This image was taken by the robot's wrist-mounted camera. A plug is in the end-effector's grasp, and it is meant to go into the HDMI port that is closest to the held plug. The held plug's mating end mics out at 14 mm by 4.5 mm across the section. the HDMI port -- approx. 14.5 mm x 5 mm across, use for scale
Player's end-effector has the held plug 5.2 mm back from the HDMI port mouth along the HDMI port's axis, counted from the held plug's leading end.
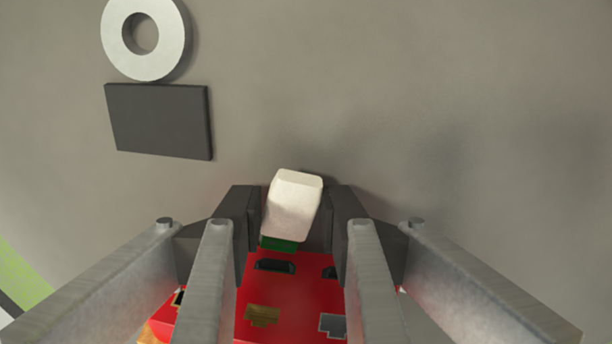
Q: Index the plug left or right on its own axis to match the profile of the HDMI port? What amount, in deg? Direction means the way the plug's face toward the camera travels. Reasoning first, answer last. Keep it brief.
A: Across its tip, its midline runs from (259, 244) to (294, 250)
Matched to the HDMI port, that would run from (260, 242) to (294, 252)
So it's rolled about 10° right
So: left, 10°
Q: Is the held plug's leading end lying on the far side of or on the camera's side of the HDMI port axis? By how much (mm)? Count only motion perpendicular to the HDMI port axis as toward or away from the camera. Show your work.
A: Tip at (277, 247), HDMI port at (275, 265)
Gap along the axis ≈ 5.2 mm
Pushed straight in, it lands at (277, 256)
Its miss has a component of 9.2 px away from the camera
Scale that way ≈ 1.81 px/mm
Offset = 9.2 / 1.81 = 5.1 mm
So: far side, 5.1 mm
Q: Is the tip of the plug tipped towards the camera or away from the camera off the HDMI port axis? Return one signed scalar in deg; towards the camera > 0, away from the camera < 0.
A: -3
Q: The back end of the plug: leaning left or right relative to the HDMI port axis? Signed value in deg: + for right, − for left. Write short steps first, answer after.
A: Tip at (277, 247)
30 mm back along its center line: (296, 189)
If it were straight, that would be at (275, 185)
The difference has a component of 20.8 px right
At about 2.91 px/mm, that's 20.8 / 2.91 = 7.1 mm
Its back end leans asin(7.1 / 30) = 14° that way, so its tip points left
So: 14
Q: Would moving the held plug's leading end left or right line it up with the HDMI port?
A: left
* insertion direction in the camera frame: [0.00, 0.84, 0.54]
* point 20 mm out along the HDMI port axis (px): (274, 228)
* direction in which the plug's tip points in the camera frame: [-0.24, 0.79, 0.56]
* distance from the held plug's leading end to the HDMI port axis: 5.2 mm
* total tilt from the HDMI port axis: 14°
